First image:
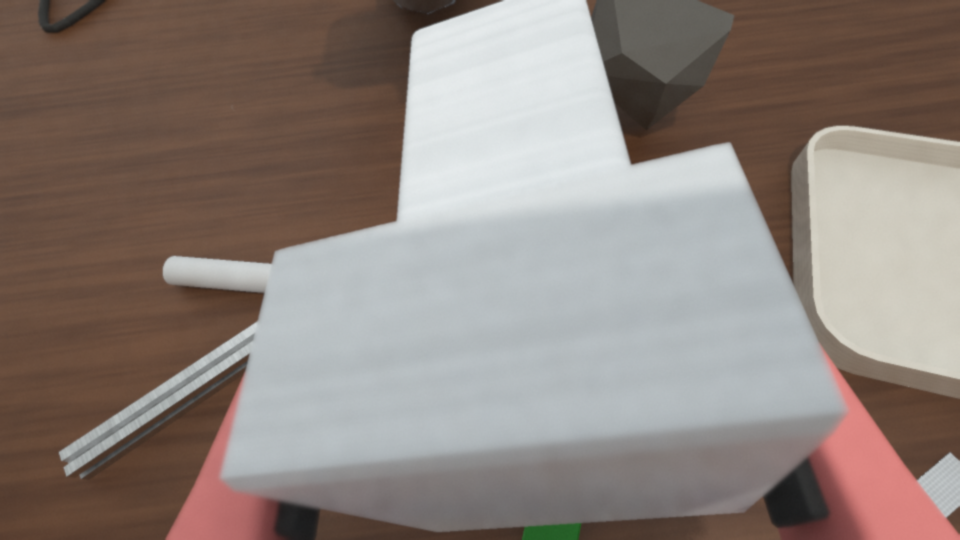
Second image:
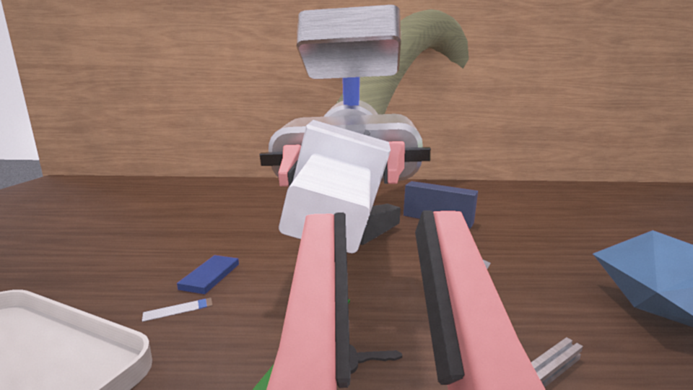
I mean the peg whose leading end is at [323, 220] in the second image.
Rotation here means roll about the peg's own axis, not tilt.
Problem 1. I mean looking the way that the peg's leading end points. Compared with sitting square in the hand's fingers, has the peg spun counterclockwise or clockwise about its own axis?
counterclockwise
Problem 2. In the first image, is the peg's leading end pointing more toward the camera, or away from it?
away
